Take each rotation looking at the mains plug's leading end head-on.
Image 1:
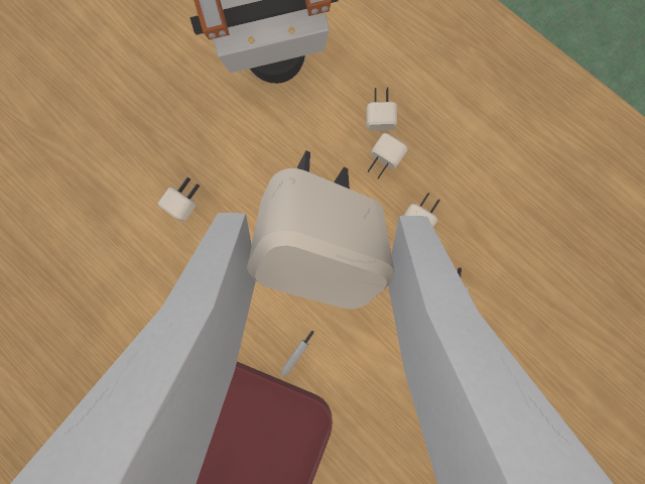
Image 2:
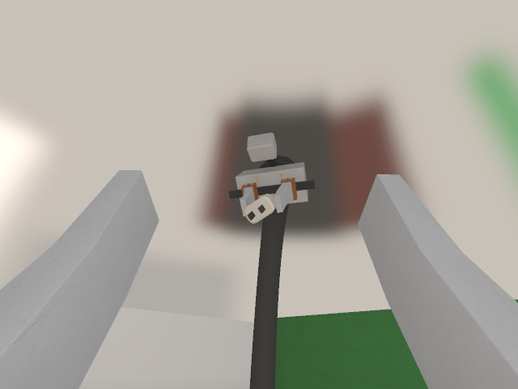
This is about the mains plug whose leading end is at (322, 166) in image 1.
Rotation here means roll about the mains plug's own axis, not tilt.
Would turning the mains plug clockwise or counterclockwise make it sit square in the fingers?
clockwise

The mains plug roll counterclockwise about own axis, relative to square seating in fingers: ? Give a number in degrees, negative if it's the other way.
26
